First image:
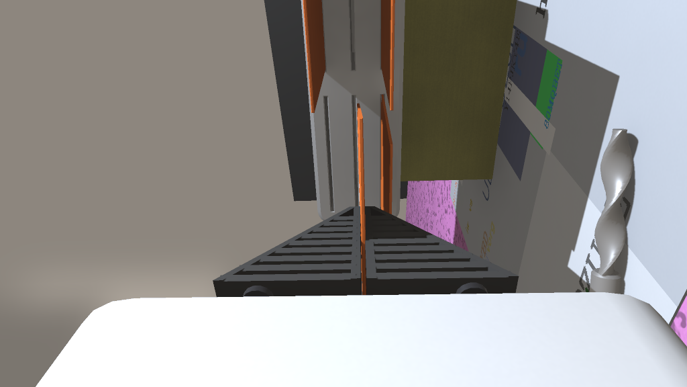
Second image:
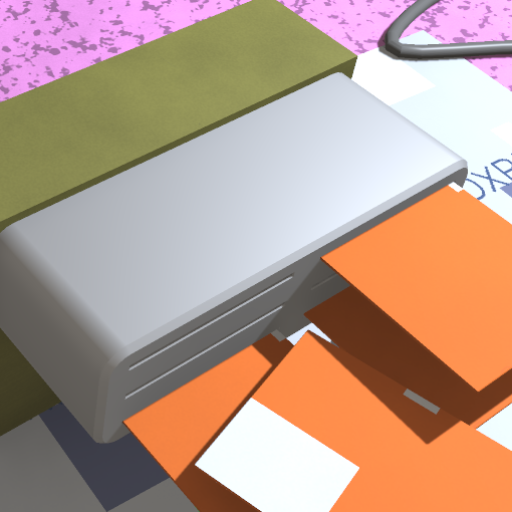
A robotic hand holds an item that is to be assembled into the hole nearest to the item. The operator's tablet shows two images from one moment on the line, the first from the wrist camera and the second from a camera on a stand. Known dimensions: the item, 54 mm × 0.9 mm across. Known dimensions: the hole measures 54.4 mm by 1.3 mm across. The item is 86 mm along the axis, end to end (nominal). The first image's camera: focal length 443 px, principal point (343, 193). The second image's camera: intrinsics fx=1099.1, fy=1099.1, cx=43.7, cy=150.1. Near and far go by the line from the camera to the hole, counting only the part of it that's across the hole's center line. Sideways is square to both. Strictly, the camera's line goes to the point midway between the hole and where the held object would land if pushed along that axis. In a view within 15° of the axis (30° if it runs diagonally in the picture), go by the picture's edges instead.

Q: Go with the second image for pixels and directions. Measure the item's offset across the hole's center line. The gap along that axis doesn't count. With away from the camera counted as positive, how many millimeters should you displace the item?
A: -2 mm

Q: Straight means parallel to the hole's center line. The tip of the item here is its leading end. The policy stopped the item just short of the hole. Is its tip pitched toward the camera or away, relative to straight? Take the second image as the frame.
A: Its tip is pitched toward the camera.

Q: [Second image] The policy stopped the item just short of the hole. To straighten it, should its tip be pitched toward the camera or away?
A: Its tip should be pitched away from the camera.

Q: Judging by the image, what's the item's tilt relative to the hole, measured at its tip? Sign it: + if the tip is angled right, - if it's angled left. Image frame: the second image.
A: -12.7°
